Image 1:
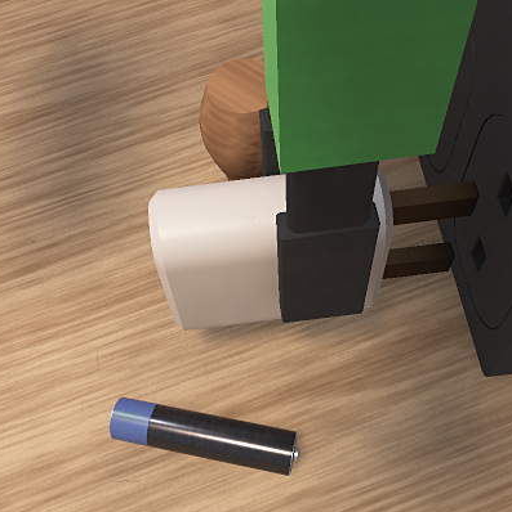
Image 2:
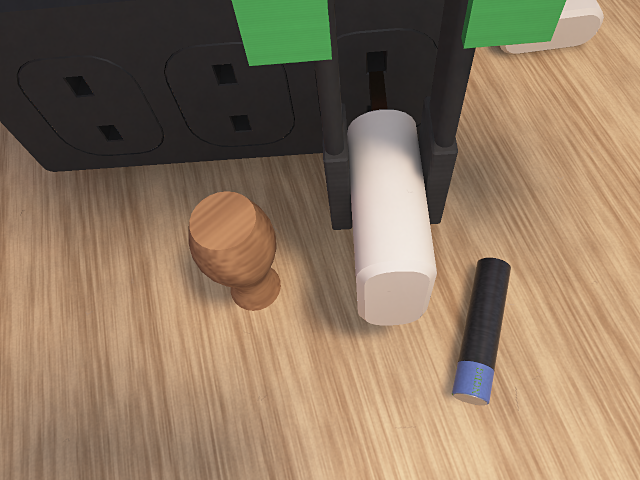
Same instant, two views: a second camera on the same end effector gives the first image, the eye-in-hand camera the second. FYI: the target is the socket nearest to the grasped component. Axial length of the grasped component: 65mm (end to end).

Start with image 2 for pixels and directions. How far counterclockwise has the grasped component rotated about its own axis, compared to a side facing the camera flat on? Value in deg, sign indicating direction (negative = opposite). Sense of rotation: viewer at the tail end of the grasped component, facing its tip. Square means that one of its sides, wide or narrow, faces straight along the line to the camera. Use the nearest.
-4
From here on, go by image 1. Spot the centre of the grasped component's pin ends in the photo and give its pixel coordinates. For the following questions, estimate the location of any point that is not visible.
[461, 229]
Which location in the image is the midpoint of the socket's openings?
[490, 227]
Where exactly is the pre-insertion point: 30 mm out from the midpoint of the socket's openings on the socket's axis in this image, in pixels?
[351, 245]
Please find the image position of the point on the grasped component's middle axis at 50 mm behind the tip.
[230, 258]
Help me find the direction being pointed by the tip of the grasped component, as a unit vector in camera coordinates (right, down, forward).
[0.99, -0.12, -0.02]
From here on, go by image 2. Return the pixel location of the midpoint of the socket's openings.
[376, 89]
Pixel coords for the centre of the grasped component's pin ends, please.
[375, 104]
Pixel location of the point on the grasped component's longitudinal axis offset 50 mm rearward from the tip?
[389, 249]
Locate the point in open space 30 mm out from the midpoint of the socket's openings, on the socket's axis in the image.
[383, 168]
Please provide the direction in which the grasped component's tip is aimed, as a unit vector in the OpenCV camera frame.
[-0.02, -0.88, 0.47]
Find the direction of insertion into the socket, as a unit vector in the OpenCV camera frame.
[-0.02, -0.88, 0.47]
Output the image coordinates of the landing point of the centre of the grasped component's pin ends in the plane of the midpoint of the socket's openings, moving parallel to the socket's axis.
[374, 90]
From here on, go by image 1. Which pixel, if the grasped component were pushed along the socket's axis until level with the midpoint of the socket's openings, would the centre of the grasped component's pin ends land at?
[489, 225]
